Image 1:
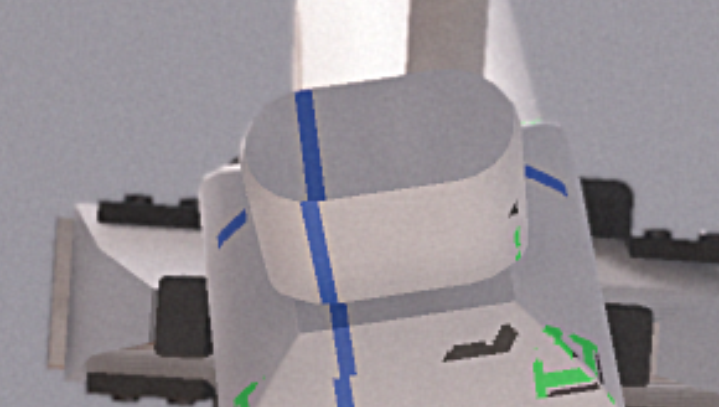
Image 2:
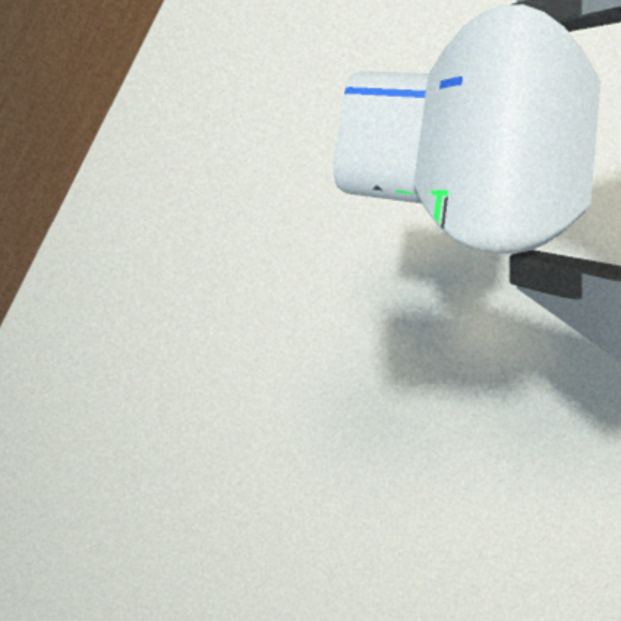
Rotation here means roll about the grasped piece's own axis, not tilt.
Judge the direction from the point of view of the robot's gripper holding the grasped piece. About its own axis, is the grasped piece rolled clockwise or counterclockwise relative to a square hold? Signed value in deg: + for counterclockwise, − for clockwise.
-11
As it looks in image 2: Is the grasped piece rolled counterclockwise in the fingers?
No
